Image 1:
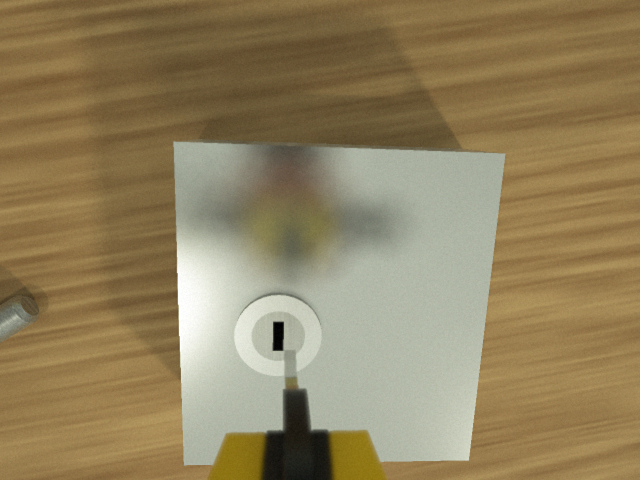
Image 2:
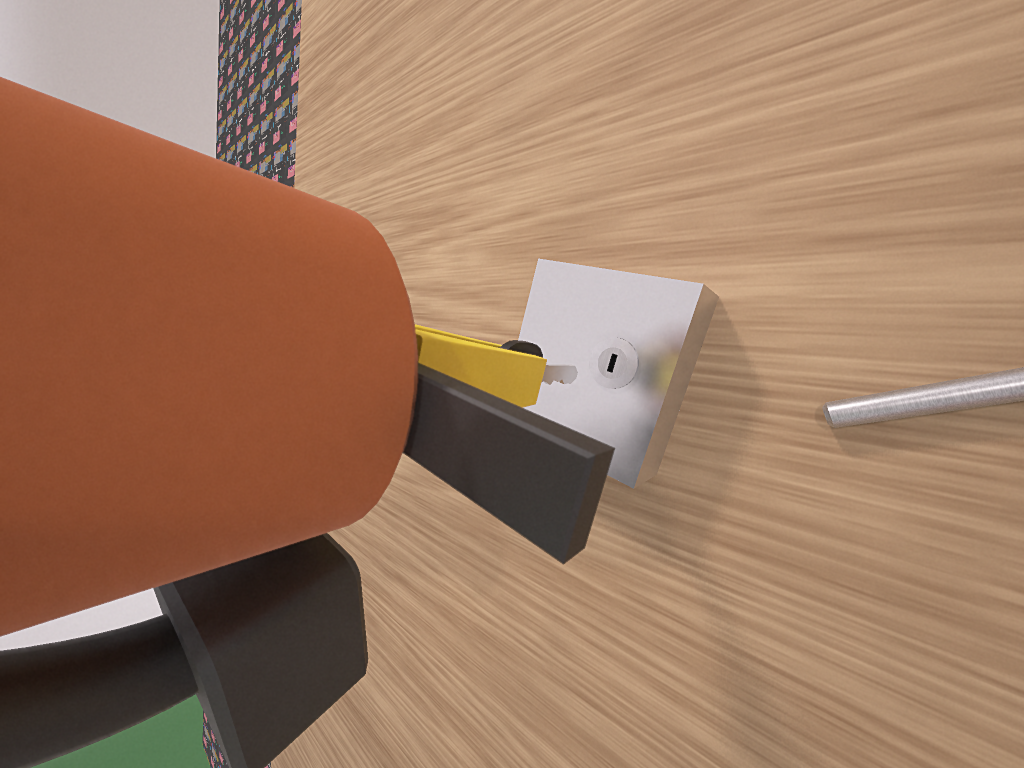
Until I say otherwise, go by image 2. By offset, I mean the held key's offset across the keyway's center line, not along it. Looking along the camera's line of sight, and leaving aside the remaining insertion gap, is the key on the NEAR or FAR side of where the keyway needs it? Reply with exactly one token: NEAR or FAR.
FAR

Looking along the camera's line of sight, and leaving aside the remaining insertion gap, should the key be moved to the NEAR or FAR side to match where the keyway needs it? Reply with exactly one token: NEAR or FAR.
NEAR

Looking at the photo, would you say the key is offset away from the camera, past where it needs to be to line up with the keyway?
Yes

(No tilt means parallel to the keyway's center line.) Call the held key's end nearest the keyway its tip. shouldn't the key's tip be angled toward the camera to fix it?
no

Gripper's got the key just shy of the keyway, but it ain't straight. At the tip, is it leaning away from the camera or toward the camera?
Toward

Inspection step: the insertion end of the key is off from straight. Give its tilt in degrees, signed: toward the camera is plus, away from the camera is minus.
2°

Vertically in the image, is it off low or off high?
Low
